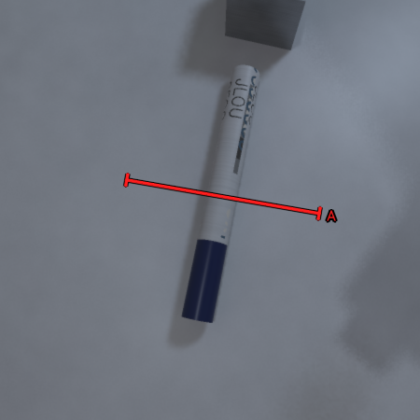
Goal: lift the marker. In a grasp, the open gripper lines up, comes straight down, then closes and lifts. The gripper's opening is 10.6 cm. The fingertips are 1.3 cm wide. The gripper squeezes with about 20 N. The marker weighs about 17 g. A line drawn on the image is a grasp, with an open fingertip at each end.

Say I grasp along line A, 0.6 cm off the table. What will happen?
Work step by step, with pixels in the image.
Open fingertips: [126, 179] and [319, 213]
Way in: clear.
The fingers overlap it by 1.0 cm from their tips.
Width at the pads: 1.5 cm
Once gripped, the pads press on it head-on.
Weight: about 17 g
Center of mass: [222, 189], 0.4 cm horizontally from the middle of where it's gripped
The pads can hold that.
Answer: It's held firmly, and lifts cleanly.
